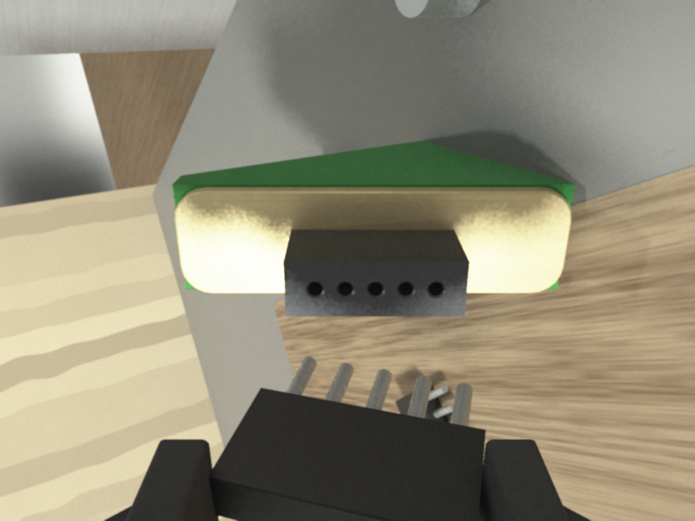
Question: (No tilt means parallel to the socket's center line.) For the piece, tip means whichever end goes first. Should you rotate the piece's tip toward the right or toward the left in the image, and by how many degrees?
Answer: Toward the left, 16°

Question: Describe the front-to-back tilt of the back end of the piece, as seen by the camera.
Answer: Leaning away from the camera

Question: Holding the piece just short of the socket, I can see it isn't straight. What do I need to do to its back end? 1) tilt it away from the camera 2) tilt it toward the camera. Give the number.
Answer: 2

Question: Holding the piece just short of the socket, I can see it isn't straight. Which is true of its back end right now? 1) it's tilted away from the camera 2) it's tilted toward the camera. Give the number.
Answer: 1
